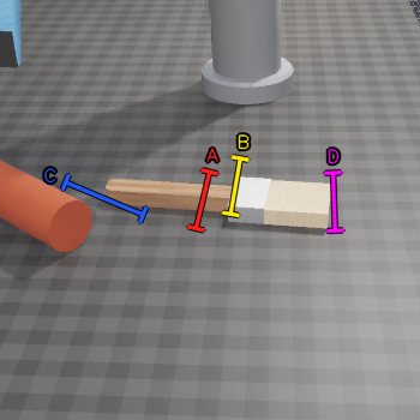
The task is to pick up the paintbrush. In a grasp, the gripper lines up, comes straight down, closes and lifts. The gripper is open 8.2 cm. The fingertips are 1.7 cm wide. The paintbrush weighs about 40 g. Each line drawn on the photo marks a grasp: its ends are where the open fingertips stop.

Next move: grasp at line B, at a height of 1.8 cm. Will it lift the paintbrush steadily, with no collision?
No.
